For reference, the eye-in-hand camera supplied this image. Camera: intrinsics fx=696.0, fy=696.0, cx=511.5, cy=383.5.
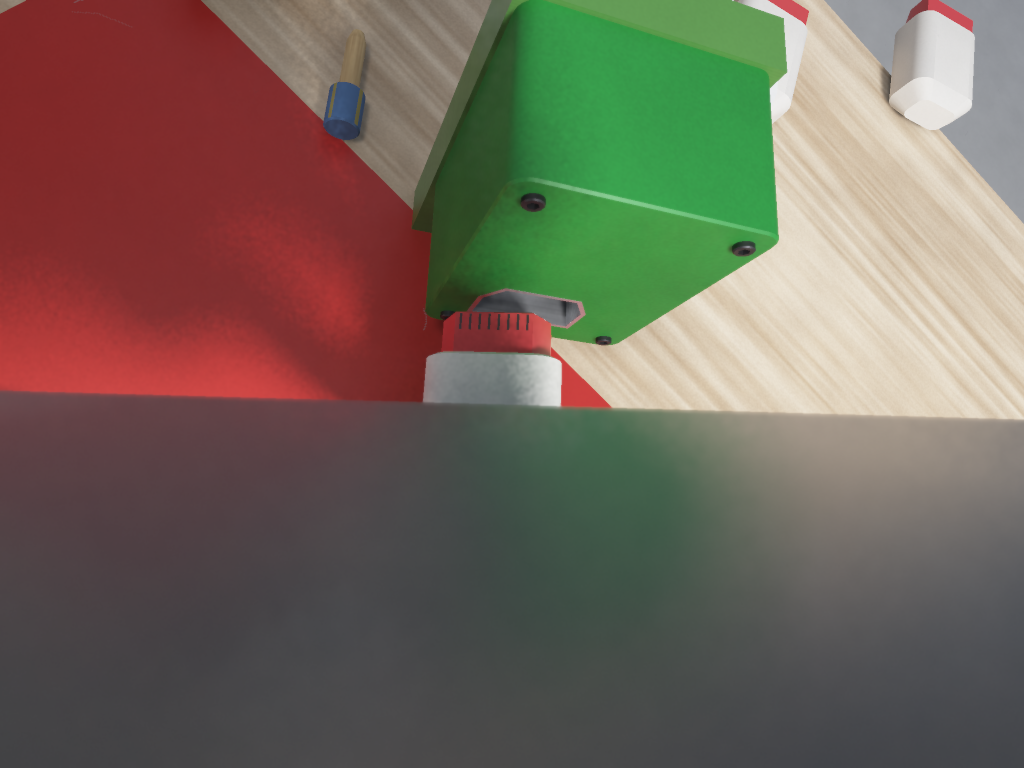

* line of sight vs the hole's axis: 68.5°
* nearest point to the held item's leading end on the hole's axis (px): (529, 335)
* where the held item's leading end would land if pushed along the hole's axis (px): (499, 295)
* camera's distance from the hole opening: 16.1 cm

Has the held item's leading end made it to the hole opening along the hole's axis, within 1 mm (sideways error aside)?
no

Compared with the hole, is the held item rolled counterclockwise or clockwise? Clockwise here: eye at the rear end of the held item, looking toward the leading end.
counterclockwise

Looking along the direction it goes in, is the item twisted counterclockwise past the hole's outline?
Yes.
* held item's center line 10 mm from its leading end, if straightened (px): (495, 367)
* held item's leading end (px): (497, 323)
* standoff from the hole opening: 6.6 mm

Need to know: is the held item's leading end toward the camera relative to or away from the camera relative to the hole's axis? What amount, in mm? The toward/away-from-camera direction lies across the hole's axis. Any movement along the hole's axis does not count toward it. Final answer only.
6.7 mm toward

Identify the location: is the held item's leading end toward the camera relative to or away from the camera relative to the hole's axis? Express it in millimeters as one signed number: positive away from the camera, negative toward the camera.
-6.7
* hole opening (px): (530, 308)
